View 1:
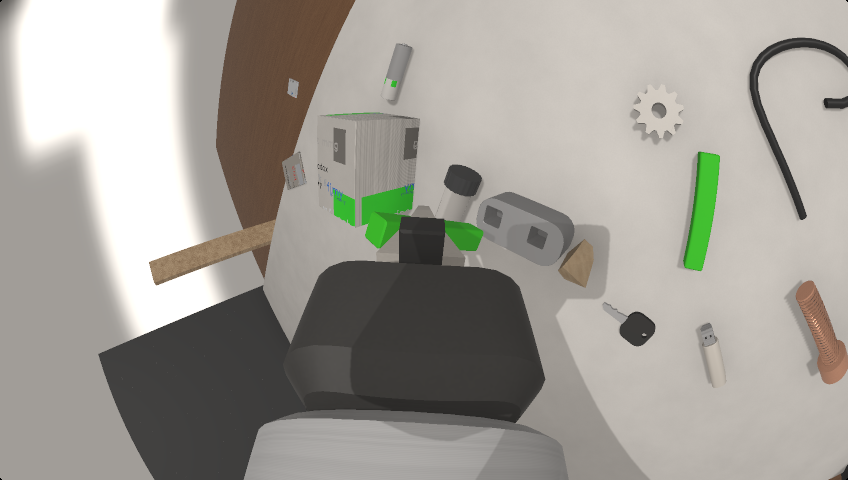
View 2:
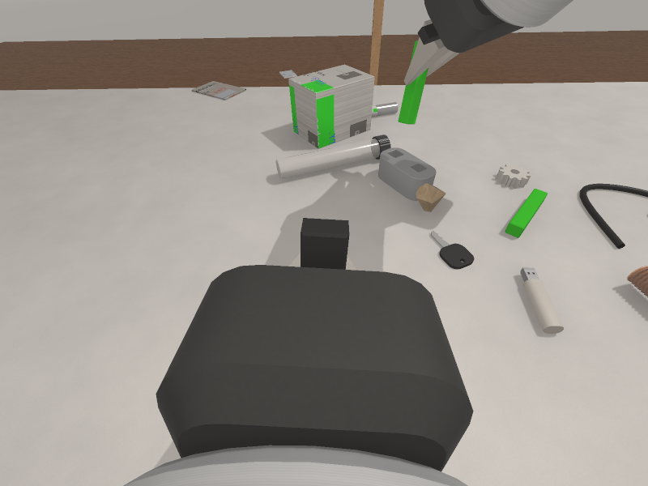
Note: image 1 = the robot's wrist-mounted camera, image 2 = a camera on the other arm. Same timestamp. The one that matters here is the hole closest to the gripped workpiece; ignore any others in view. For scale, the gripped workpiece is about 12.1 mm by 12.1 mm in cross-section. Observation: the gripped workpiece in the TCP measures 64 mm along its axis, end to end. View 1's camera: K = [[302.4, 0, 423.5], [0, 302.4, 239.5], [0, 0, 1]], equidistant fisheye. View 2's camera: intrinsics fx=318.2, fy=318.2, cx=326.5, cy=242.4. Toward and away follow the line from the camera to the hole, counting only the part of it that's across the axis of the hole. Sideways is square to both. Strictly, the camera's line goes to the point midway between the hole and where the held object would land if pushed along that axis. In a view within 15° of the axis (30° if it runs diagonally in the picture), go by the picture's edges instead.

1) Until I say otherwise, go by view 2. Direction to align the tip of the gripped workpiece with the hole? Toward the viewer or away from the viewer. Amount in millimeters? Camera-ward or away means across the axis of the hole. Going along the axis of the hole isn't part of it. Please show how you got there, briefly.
View 2: leading end at (406, 123), hole at (395, 153)
View 1: leading end at (473, 237), hole at (492, 217)
Let g be the gap along the axis, d the offset away from view 2's camera, and s the offset to the right in view 2
s ≈ 5.8 mm
In view 2 it looks 27.7 mm out along the axis: 0.87 g + 0.49 d = 27.7
In view 1 it looks 5.3 mm across the axis (down is positive): -1.0 d + 0.01 s = 5.3
Solving: g = 34.8 mm, d = -5.2 mm
So: away, 5.2 mm
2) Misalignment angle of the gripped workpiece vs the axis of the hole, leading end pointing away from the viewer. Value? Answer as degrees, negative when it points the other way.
-19
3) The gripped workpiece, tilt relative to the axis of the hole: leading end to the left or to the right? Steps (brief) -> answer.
Leading end at (406, 123)
30 mm back along its center line: (414, 87)
If it were straight, that would be at (411, 89)
The difference has a component of 2.4 px to the right
At about 1.17 px/mm, that's 2.4 / 1.17 = 2.1 mm
Its rear end leans asin(2.1 / 30) = 4° that way, so its leading end points to the left
So: left
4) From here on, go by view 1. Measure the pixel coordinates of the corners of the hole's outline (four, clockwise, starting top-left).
(486, 205), (502, 212), (498, 229), (482, 222)
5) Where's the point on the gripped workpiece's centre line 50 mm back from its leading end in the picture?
(402, 231)
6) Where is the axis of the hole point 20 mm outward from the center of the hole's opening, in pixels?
(475, 225)
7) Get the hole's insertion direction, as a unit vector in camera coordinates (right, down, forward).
[0.67, -0.29, 0.68]
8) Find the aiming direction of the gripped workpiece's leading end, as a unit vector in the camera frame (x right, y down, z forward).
[0.73, 0.04, 0.68]
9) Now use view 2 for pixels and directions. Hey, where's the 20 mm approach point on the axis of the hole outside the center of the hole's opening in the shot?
(398, 134)
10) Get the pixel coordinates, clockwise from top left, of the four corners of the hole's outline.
(386, 152), (396, 149), (404, 154), (395, 157)
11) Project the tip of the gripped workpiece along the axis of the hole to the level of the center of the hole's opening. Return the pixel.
(401, 156)
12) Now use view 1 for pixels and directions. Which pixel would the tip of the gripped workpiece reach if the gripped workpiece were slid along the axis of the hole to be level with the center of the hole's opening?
(502, 221)
